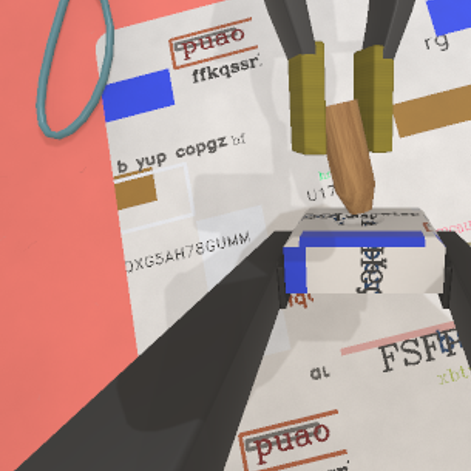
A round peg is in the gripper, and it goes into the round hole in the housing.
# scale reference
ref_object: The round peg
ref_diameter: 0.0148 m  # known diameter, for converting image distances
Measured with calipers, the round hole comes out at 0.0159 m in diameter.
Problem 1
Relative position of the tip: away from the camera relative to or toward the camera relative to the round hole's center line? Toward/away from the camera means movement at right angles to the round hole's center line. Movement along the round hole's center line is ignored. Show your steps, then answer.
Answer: Tip at (360, 210), round hole at (357, 219)
Gap along the axis ≈ 1.1 mm
Pushed straight in, it lands at (360, 213)
Its miss has a component of 5.7 px away from the camera
Scale that way ≈ 0.66 px/mm
Offset = 5.7 / 0.66 = 8.6 mm
Answer: Away

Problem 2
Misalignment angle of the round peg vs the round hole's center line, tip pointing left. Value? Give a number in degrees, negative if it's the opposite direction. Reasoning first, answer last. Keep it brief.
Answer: Tip at (360, 210)
30 mm back along its center line: (341, 128)
If it were straight, that would be at (360, 126)
The difference has a component of 18.9 px left
At about 2.88 px/mm, that's 18.9 / 2.88 = 6.6 mm
Its back end leans asin(6.6 / 30) = 13° that way, so its tip points right
Answer: -13
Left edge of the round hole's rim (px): (334, 219)
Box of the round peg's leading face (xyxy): [349, 206, 372, 214]
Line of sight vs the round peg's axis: 76 degrees
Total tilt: 13 degrees
